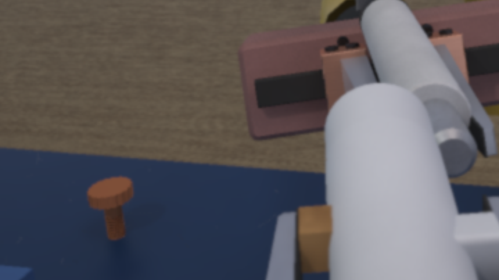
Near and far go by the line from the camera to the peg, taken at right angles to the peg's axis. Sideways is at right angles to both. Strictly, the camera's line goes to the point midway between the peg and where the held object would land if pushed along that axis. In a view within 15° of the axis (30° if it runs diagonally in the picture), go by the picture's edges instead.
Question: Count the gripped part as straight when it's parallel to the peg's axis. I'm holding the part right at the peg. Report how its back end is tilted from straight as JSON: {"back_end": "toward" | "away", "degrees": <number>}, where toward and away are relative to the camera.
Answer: {"back_end": "away", "degrees": 9}

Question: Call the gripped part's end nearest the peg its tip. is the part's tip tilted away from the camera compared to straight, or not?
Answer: no

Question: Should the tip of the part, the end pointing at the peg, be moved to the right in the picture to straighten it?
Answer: No

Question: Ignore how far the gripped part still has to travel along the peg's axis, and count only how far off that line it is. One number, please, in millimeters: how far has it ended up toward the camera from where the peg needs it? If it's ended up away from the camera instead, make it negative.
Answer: +20.0 mm

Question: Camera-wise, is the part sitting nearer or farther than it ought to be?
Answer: nearer

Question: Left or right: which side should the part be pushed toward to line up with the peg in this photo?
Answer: right
